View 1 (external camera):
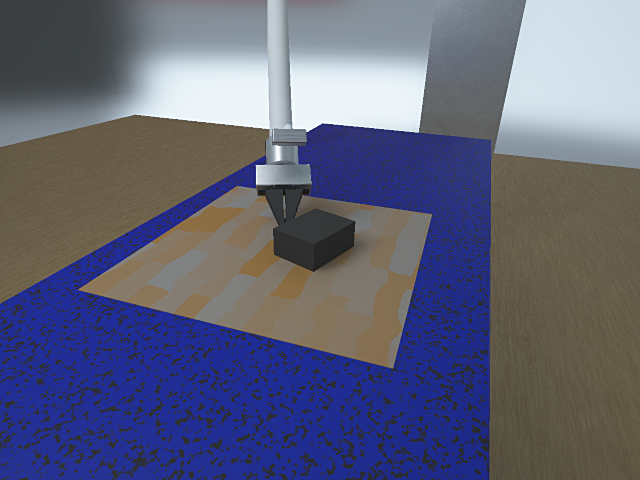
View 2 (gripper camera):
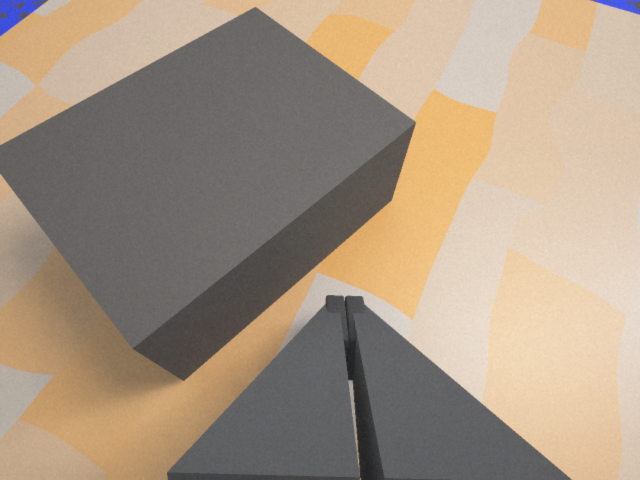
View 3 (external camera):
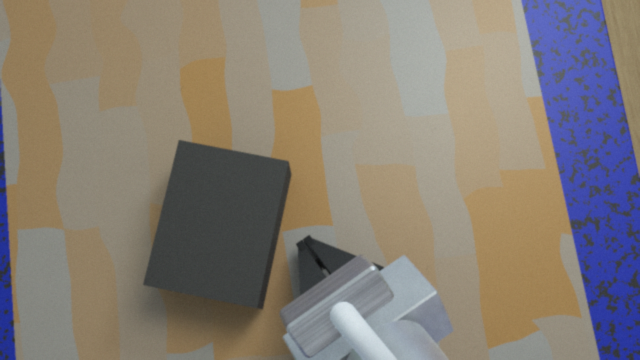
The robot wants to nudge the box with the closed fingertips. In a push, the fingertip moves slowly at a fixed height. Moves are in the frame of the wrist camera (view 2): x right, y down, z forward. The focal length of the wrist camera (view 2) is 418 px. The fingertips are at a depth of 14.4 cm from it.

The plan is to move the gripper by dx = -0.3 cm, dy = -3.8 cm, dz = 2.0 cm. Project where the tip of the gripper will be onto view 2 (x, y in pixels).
(333, 208)

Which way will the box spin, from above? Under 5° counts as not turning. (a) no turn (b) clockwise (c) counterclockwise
c

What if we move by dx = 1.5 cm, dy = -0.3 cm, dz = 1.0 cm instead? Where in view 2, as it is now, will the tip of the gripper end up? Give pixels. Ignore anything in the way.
(383, 302)

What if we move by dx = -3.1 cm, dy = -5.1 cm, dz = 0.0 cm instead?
(253, 165)

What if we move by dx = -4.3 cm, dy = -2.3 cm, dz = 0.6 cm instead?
(223, 245)

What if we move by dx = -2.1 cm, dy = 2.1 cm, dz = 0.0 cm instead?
(282, 373)
